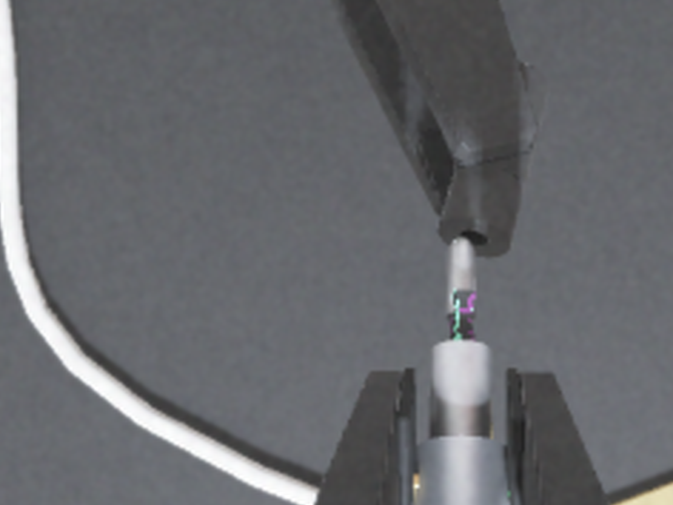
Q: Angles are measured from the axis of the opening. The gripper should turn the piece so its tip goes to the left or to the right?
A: So the tip goes to the right.
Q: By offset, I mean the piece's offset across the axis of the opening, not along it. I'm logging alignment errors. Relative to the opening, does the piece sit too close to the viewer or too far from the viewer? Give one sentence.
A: It sits too close to the viewer.
